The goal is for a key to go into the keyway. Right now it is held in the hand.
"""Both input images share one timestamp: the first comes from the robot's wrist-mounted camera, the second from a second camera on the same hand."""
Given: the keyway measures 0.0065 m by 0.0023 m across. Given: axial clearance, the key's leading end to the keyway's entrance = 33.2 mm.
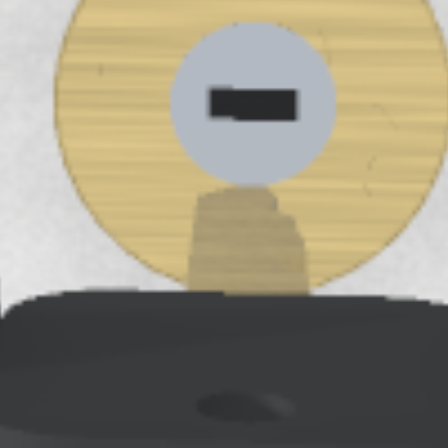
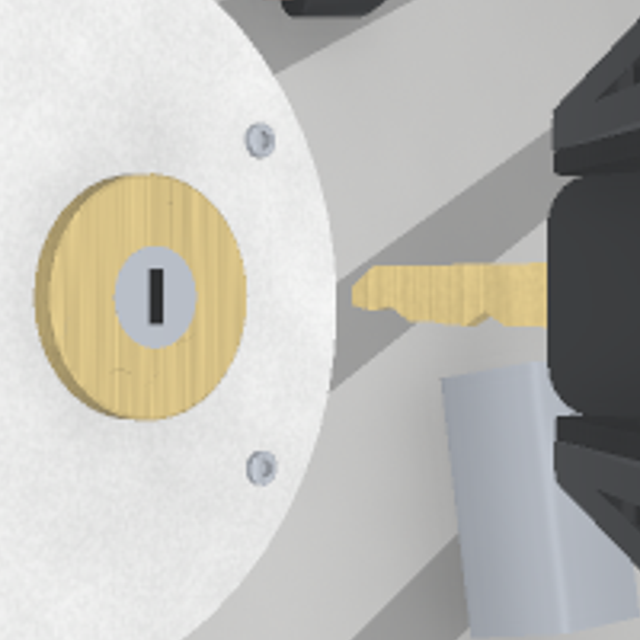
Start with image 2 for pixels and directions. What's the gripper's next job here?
It's lined up and straight, so push it straight in.
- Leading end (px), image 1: (250,202)
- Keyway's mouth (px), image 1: (253,104)
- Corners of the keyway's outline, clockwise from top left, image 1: (208,87), (298,89), (297,121), (208,119)
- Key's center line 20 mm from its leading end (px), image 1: (248,289)
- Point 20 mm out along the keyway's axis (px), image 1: (251,159)
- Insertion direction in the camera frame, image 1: [0.02, -0.23, 0.97]
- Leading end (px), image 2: (358,296)
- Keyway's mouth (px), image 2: (156,297)
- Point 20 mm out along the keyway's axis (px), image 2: (271,296)
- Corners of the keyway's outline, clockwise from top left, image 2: (148,269), (163,269), (163,324), (148,324)
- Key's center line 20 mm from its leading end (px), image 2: (505,295)
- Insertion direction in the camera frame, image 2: [-0.76, 0.01, 0.65]
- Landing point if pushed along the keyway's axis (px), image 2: (156,297)
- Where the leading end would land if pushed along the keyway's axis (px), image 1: (253,103)
